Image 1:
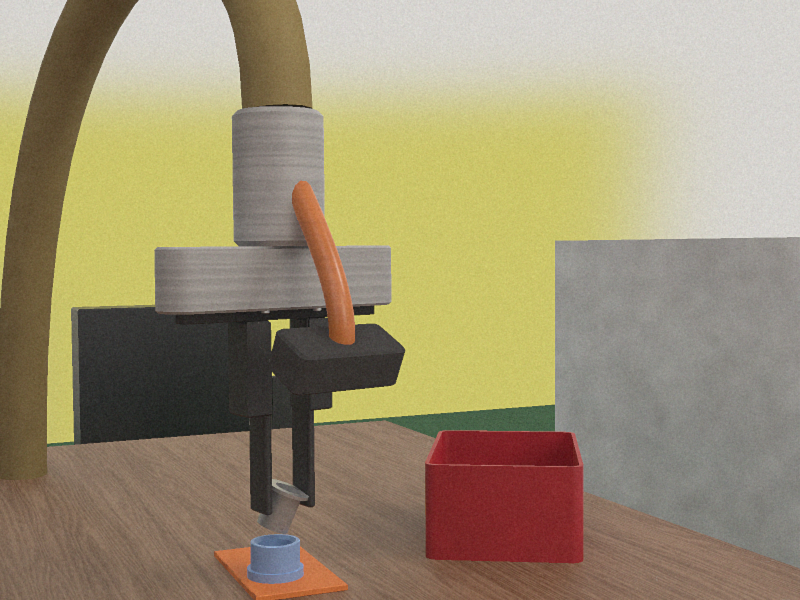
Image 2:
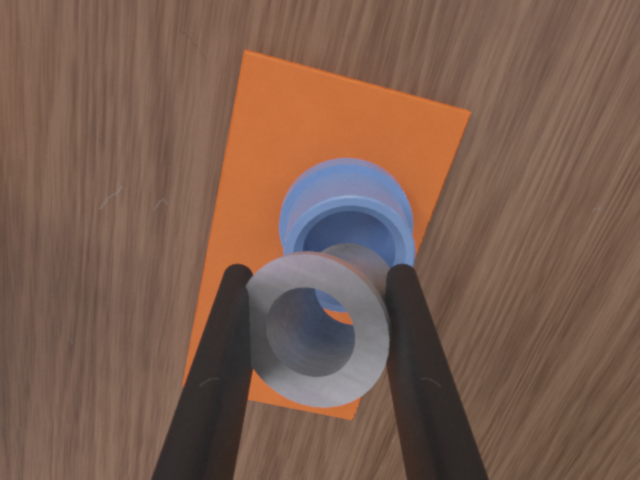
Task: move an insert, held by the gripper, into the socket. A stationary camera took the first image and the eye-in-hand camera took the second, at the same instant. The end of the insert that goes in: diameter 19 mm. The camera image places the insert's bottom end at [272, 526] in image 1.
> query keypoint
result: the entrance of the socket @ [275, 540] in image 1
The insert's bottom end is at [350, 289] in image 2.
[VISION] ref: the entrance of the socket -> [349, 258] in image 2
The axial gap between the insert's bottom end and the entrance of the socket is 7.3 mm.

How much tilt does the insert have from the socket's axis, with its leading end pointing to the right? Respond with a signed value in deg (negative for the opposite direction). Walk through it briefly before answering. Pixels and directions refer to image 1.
Leading end at [272, 526]
20 mm back along its center line: [285, 494]
If it were straight, that would be at [271, 491]
The difference has a component of 13.8 px to the right
At about 1.77 px/mm, that's 13.8 / 1.77 = 7.8 mm
Its back end leans asin(7.8 / 20) = 23° that way, so its leading end points to the left
So: -23

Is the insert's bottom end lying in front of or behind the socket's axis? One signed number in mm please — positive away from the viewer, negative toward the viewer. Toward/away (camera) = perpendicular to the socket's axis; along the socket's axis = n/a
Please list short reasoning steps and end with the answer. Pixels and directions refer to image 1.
Image 1: leading end at [272, 526], socket at [275, 540]
Image 2: leading end at [350, 289], socket at [349, 258]
Let g be the gap along the axis, d the offset away from image 1's camera, and s the offset to the right in image 1
s ≈ -1.5 mm
In image 1 it looks 7.8 mm out along the axis: 0.97 g + 0.26 d = 7.8
In image 2 it looks -0.6 mm across the axis (right is positive): -0.62 d - 0.79 s = -0.6
Solving: g = 7.3 mm, d = 2.9 mm
So: 2.9
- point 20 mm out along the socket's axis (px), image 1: [274, 505]
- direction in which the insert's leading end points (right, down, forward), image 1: [-0.38, 0.92, 0.01]
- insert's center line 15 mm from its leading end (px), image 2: [326, 314]
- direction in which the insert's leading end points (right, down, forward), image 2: [0.33, -0.20, 0.92]
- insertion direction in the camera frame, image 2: [0.00, -0.43, 0.90]
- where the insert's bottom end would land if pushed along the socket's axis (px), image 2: [348, 271]
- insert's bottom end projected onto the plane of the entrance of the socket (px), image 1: [272, 539]
